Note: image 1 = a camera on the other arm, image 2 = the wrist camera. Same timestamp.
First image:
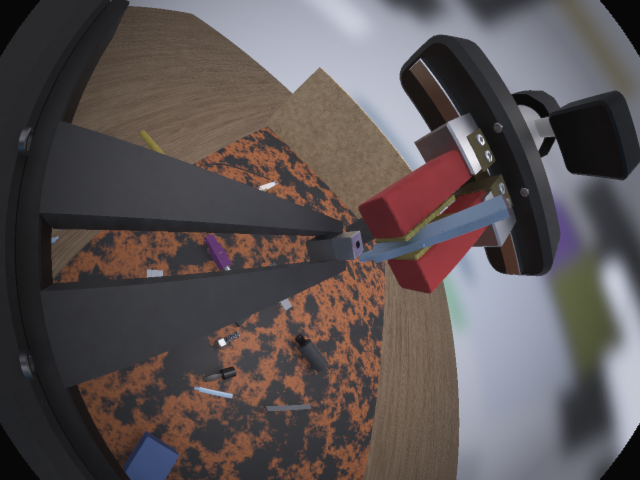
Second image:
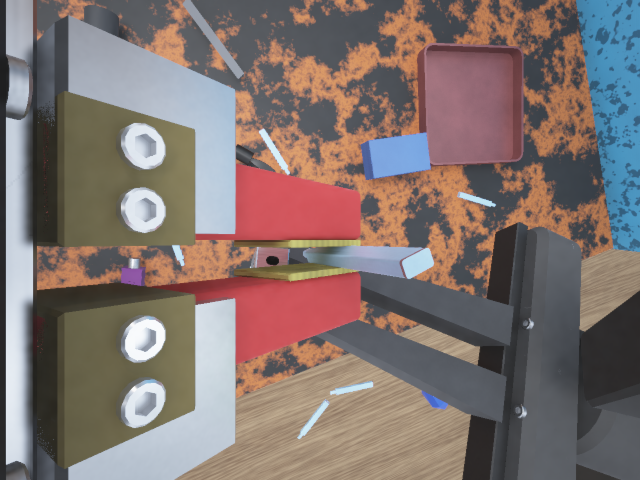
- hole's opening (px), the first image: [358, 244]
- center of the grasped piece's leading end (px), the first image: [361, 258]
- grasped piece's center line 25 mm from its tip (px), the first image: [419, 238]
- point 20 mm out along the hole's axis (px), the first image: [403, 240]
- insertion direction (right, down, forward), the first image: [-0.84, 0.09, 0.53]
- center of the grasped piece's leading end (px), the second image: [308, 252]
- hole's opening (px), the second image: [272, 260]
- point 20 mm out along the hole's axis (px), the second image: [282, 243]
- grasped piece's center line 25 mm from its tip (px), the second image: [342, 256]
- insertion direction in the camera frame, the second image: [-0.27, 0.30, 0.92]
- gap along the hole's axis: 5 mm
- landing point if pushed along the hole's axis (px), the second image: [304, 256]
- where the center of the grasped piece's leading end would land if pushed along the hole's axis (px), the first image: [349, 259]

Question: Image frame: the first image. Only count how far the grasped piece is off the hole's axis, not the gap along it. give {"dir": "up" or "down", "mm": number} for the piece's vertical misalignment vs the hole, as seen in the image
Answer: {"dir": "down", "mm": 6}

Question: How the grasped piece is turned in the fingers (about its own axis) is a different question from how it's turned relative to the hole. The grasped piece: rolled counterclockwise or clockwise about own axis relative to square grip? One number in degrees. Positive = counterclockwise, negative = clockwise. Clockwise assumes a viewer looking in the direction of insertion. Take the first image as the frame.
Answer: 22

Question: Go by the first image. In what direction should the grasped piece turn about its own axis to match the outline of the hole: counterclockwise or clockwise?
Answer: clockwise

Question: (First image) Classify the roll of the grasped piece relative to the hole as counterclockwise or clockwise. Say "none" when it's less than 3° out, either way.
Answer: counterclockwise

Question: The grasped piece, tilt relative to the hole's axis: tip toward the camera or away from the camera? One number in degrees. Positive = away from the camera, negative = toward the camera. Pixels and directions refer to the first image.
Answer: 14

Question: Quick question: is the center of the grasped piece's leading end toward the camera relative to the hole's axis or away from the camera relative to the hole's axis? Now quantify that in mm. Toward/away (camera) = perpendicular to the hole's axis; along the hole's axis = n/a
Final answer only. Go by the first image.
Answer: toward, 10 mm

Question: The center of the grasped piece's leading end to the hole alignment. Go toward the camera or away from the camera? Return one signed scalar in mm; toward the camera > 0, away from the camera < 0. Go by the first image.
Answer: -10

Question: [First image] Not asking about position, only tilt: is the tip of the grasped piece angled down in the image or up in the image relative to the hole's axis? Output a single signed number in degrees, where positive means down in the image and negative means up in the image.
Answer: 13

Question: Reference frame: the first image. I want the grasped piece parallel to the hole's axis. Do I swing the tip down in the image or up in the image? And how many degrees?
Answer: up, 13°
